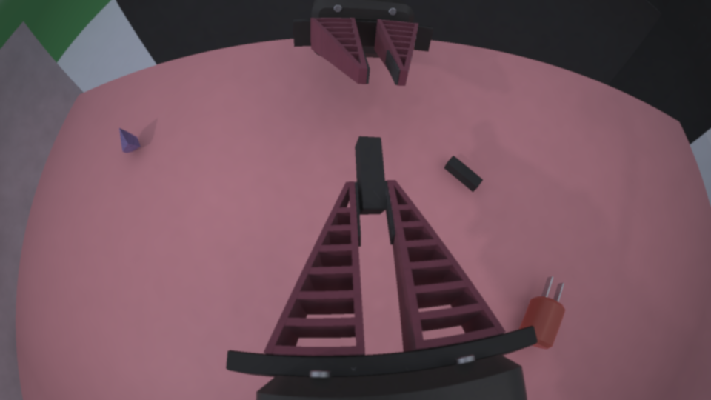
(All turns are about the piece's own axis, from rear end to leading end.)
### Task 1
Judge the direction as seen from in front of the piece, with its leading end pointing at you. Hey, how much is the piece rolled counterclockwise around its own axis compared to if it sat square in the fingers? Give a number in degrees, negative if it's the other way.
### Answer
10.1
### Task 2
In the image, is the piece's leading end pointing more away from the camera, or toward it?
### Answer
Away
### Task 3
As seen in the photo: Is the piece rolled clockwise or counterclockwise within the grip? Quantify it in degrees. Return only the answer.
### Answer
Clockwise, 10.1°
